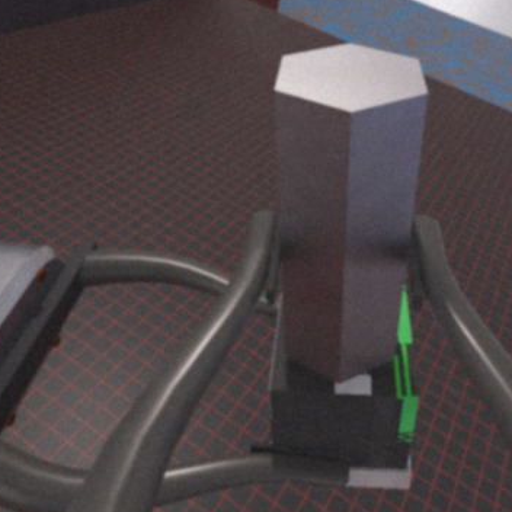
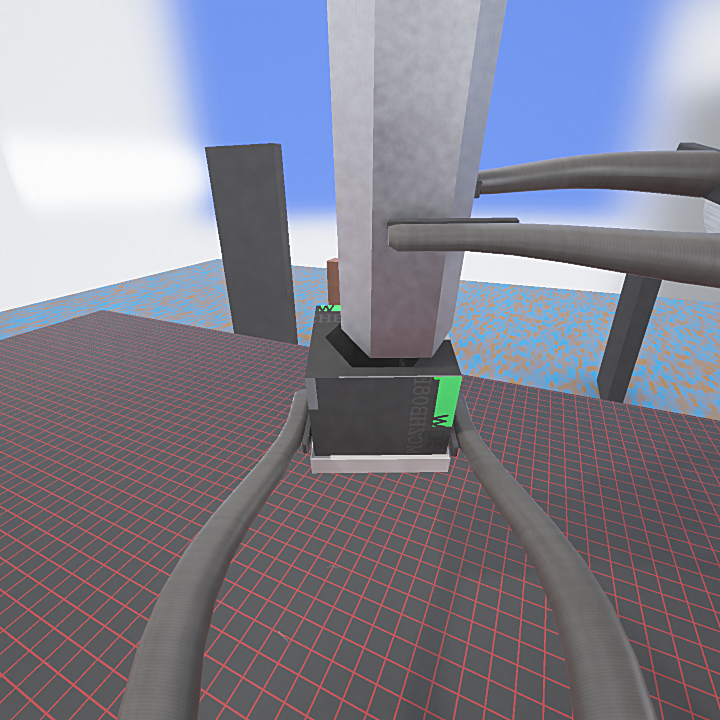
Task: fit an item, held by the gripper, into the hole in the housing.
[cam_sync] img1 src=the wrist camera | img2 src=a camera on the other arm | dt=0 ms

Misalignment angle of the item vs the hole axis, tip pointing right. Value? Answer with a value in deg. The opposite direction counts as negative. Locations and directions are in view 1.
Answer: 0.0
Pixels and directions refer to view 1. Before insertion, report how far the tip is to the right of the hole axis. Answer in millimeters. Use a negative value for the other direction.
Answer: -1.1
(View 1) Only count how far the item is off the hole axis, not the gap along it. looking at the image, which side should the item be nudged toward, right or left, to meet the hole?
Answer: right
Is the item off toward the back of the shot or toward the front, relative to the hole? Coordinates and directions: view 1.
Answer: Toward the front
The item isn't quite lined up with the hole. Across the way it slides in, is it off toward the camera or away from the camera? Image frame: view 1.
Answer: toward
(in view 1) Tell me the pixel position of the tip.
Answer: (339, 331)
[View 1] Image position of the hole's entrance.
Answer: (343, 327)
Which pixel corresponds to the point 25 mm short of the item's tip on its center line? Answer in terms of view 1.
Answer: (342, 272)
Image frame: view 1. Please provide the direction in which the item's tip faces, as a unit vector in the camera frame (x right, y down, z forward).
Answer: [0.00, 0.84, 0.54]
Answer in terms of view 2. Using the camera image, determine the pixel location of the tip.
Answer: (396, 328)
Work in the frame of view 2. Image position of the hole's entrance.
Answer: (380, 336)
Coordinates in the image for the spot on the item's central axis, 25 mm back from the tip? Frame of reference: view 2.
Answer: (400, 259)
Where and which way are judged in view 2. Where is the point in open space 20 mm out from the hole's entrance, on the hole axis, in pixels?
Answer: (381, 285)
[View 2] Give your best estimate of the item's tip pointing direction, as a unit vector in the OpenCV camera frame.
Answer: [0.01, 0.78, 0.62]
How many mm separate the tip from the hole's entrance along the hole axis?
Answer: 4.4 mm
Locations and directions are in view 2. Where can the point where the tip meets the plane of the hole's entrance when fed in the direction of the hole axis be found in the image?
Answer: (396, 338)
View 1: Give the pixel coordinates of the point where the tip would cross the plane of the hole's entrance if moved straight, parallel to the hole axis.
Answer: (339, 340)
